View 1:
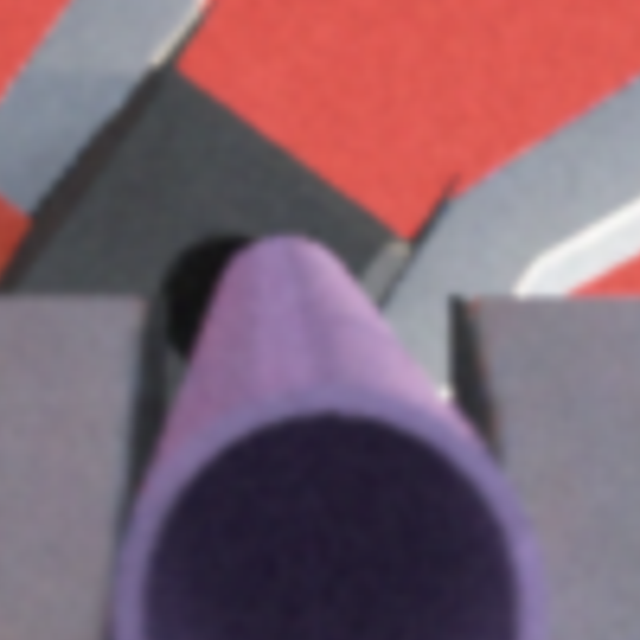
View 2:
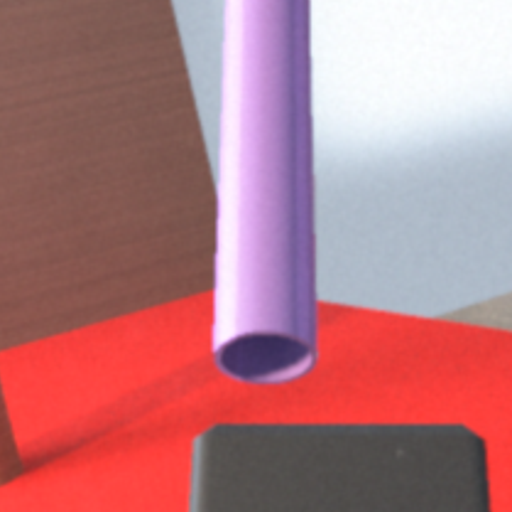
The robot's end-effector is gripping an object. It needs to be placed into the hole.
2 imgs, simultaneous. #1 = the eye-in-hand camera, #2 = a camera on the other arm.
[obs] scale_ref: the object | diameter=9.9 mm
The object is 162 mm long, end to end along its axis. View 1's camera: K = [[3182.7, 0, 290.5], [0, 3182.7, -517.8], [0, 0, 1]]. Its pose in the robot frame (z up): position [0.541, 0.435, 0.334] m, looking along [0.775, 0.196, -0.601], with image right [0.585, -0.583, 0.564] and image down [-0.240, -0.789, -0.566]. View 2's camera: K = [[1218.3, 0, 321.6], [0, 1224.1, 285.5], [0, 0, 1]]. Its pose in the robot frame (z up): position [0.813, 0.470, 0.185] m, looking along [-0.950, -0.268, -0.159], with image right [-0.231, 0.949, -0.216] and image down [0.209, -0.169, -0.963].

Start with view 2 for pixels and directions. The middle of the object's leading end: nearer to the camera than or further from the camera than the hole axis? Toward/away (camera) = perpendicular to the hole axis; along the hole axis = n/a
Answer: nearer
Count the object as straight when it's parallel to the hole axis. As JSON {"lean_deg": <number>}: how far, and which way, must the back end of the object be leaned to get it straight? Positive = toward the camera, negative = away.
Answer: {"lean_deg": 2}
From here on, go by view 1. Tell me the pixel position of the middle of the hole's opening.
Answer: (226, 304)
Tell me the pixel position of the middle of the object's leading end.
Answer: (285, 307)
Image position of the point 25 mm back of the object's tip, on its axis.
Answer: (288, 323)
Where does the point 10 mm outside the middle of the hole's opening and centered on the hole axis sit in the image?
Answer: (225, 304)
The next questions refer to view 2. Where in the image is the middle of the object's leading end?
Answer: (265, 358)
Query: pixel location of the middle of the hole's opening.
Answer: (303, 471)
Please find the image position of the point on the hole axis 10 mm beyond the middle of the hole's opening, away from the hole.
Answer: (304, 375)
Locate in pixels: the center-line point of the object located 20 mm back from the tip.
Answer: (267, 193)
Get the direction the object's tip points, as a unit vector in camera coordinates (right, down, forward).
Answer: [0.02, 0.83, -0.56]
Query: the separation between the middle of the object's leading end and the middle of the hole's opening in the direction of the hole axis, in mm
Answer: 11
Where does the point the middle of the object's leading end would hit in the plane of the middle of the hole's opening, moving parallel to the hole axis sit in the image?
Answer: (263, 461)
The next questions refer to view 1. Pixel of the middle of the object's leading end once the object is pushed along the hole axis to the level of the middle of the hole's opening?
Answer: (284, 307)
